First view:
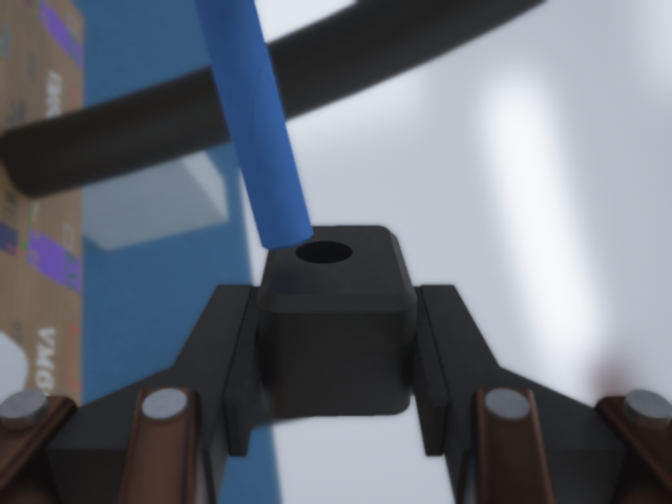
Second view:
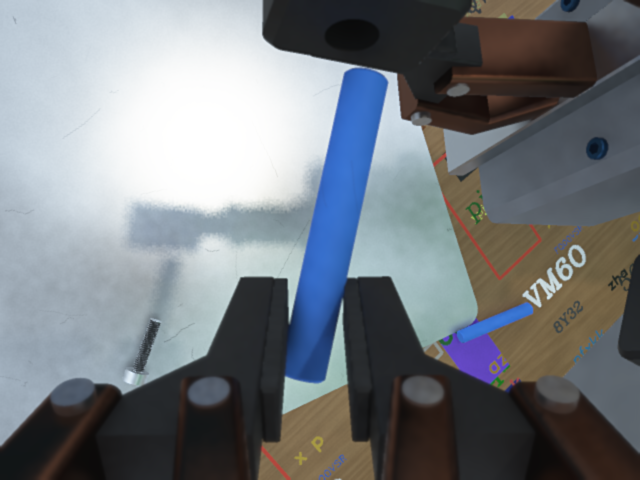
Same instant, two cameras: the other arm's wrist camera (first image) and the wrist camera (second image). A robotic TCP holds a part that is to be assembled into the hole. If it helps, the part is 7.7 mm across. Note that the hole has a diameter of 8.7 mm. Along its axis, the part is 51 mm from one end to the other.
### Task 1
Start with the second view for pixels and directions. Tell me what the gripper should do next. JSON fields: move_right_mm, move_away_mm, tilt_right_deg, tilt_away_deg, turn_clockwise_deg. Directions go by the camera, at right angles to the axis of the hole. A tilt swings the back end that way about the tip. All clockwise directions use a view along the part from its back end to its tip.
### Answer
{"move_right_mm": -2.2, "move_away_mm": -6.4, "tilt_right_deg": 13, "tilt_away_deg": -9, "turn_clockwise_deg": 0}
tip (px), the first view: (288, 242)
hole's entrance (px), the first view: (324, 251)
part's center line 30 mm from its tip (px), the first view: (230, 22)
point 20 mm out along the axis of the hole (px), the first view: (322, 118)
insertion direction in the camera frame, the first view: [0.00, 0.92, 0.40]
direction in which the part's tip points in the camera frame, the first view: [0.23, 0.94, 0.24]
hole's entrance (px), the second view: (351, 36)
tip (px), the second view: (366, 76)
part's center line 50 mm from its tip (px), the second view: (302, 371)
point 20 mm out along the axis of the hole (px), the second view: (354, 154)
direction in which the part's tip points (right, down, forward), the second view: [0.21, -0.98, 0.06]
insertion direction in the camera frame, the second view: [0.00, -0.97, 0.23]
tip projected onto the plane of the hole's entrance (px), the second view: (366, 57)
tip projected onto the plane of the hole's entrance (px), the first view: (289, 264)

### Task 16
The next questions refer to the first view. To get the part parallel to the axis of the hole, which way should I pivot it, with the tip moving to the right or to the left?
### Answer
left

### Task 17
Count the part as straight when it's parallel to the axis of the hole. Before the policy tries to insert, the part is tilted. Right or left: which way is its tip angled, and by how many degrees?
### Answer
Right, 13 degrees
